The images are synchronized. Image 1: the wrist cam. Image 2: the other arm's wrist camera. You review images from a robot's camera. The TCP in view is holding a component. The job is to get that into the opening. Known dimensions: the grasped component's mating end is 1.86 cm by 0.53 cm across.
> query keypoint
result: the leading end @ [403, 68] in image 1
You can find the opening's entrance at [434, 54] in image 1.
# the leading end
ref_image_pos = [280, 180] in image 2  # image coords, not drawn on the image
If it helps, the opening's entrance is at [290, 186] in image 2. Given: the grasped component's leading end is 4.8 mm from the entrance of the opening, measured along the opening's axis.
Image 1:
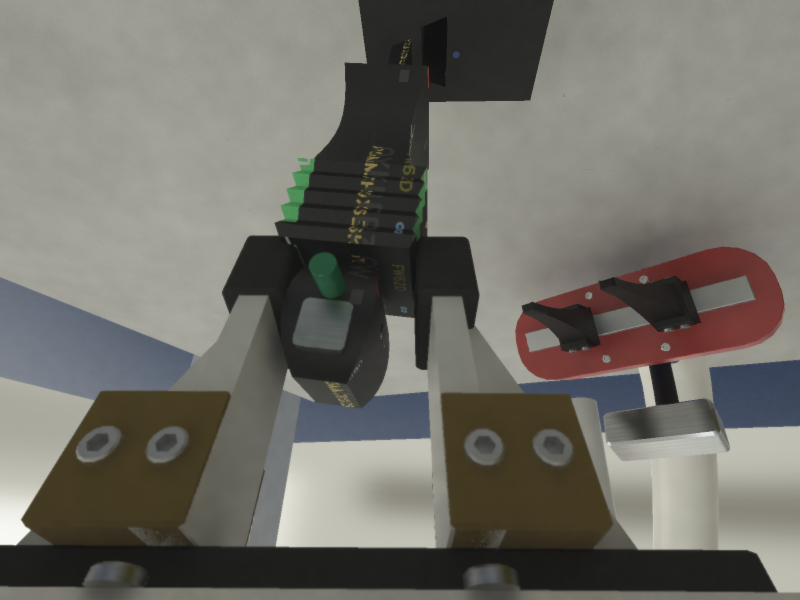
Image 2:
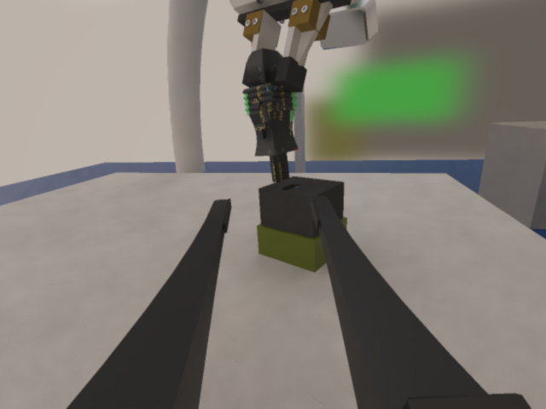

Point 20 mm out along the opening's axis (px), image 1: [432, 100]
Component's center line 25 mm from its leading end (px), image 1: [389, 128]
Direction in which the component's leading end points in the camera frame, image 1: [0.15, -0.88, 0.46]
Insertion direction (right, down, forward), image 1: [0.06, -0.88, 0.47]
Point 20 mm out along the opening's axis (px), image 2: [289, 162]
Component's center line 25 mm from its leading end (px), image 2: [276, 149]
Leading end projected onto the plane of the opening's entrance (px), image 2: [280, 185]
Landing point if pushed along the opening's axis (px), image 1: [404, 58]
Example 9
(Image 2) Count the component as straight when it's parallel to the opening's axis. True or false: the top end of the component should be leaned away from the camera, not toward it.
False
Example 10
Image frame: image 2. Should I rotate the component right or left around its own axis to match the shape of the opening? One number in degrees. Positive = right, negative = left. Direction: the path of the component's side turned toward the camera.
+0.1
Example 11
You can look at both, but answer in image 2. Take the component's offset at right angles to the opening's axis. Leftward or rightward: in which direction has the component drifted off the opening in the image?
Leftward
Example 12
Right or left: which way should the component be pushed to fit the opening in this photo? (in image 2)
It should be pushed to the right.
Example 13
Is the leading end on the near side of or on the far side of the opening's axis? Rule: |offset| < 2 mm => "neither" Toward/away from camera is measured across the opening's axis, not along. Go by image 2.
Far side
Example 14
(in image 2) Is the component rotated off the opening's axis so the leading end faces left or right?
Right
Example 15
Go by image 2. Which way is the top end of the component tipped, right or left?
It's tipped left.
